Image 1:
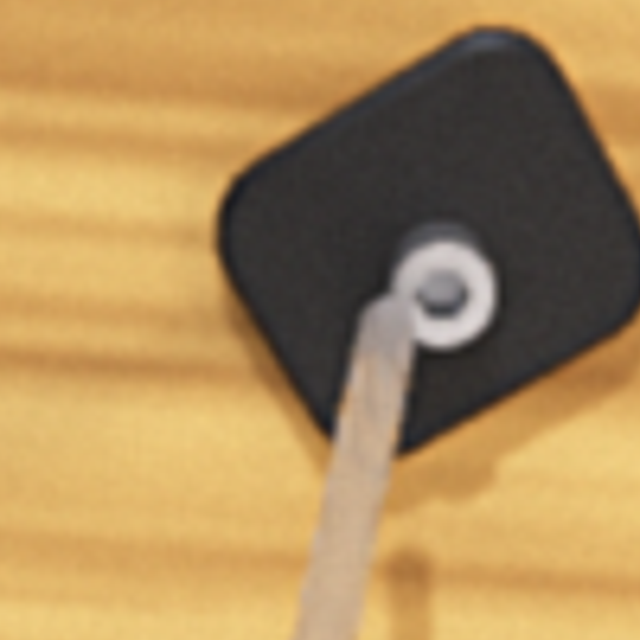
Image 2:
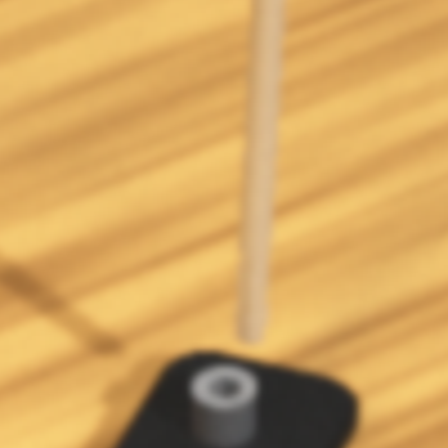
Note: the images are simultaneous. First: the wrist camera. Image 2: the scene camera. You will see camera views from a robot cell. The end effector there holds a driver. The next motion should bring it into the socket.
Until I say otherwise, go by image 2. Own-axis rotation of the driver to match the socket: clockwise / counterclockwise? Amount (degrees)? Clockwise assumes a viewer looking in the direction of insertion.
Hard to tell from this view: probably between 7° counterclockwise and 36° counterclockwise. I'd look again from closer, or from another side.
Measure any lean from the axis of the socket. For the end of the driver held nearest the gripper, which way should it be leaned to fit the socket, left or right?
left
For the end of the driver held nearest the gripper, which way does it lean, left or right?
right
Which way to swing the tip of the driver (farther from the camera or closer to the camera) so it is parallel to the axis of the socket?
Farther
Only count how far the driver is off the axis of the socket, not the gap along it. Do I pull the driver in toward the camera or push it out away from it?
Pull it in toward the camera, 2.3 mm.
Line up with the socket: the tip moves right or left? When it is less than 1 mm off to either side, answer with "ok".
Left
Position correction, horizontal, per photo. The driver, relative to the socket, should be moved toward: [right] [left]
Left
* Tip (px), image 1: (390, 320)
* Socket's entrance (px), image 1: (443, 294)
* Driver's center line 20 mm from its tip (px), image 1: (364, 445)
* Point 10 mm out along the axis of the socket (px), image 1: (450, 342)
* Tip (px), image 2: (249, 337)
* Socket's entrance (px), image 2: (224, 387)
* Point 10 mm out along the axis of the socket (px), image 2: (225, 304)
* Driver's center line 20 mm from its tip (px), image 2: (259, 156)
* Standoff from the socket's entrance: 0.42 cm
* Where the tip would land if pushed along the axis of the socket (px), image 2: (249, 371)
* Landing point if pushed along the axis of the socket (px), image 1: (388, 300)
